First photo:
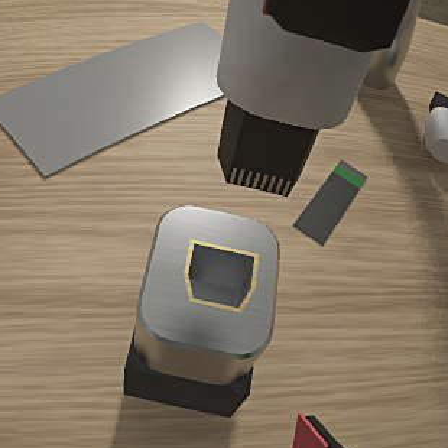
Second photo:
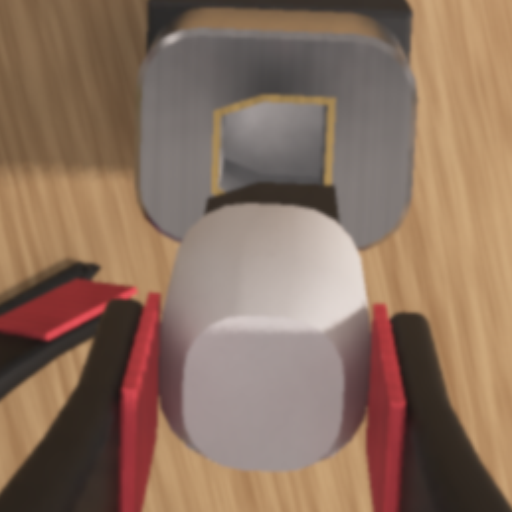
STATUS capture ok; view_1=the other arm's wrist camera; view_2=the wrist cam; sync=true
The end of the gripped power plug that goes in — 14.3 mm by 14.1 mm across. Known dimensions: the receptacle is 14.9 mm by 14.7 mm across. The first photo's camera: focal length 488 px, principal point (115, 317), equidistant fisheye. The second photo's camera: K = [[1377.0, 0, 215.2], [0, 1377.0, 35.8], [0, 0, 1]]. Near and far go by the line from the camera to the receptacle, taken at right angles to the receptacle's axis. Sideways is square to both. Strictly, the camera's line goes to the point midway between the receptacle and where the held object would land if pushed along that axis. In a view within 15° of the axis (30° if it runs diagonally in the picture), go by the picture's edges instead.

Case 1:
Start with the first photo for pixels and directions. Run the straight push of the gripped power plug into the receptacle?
Yes. It's lined up and straight, so guide it straight in.
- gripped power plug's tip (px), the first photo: (259, 160)
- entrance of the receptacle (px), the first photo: (220, 275)
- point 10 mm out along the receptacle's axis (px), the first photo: (229, 252)
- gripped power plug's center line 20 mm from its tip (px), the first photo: (289, 64)
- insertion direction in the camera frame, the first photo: [0.00, 0.43, 0.90]
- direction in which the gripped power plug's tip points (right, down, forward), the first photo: [0.00, 0.43, 0.90]
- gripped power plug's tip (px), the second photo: (268, 243)
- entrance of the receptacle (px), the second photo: (272, 154)
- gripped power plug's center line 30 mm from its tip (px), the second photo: (264, 351)
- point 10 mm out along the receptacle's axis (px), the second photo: (271, 174)
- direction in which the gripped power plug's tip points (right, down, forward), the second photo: [0.05, -0.18, 0.98]
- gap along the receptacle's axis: 38 mm
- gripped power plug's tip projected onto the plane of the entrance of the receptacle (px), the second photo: (272, 154)
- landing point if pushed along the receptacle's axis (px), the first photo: (220, 275)
